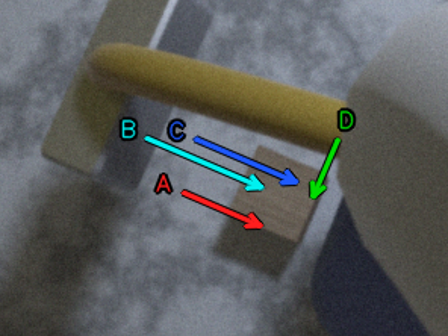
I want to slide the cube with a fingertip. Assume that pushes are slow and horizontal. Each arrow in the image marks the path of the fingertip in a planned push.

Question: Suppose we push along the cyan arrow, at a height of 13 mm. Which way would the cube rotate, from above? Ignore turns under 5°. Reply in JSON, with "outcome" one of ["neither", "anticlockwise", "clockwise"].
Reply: {"outcome": "neither"}
